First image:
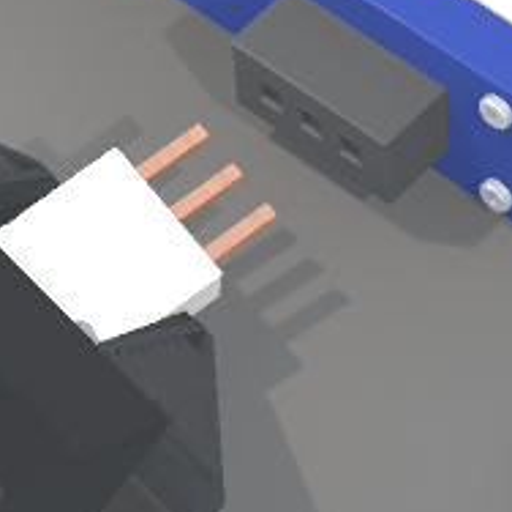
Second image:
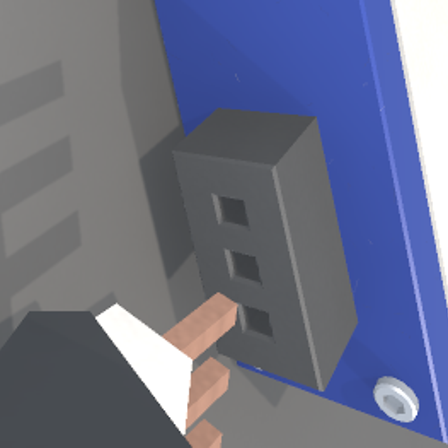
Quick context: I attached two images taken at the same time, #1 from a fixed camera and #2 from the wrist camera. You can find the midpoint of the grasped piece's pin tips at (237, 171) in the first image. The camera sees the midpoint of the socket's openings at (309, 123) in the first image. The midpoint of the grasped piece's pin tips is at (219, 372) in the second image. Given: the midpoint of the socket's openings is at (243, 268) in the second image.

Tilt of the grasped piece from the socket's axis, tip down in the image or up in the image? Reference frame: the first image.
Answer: down
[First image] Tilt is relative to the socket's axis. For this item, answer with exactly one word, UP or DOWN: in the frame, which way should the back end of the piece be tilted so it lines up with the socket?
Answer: DOWN
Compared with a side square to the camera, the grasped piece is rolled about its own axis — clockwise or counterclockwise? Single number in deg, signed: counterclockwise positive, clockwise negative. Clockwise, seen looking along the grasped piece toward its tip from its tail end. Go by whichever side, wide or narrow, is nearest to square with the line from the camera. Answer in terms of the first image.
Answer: 17
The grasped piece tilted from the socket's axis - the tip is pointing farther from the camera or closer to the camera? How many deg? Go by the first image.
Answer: closer, 8 degrees
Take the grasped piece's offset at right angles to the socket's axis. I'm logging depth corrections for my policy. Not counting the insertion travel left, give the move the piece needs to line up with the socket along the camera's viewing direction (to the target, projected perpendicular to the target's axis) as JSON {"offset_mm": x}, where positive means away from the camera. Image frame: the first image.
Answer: {"offset_mm": 5}
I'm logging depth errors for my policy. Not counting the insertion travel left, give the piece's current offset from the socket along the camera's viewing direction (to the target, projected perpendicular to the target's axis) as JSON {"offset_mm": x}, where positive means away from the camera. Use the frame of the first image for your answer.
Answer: {"offset_mm": -5}
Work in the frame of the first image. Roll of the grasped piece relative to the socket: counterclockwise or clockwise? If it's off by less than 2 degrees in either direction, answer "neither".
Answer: clockwise
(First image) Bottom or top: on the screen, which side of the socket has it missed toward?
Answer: top
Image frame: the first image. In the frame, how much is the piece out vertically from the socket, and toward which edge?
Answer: 2 mm, toward the top edge
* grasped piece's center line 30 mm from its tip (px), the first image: (76, 287)
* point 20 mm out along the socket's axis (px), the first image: (221, 206)
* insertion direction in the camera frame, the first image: [0.63, -0.64, 0.43]
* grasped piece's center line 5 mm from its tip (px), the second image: (192, 397)
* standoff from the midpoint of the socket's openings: 16 mm
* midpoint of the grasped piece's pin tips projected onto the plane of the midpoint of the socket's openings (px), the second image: (280, 280)
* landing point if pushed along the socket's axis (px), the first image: (309, 104)
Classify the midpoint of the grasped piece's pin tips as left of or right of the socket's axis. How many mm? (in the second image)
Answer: right, 4 mm
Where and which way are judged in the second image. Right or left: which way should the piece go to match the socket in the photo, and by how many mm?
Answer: Left, 4 mm
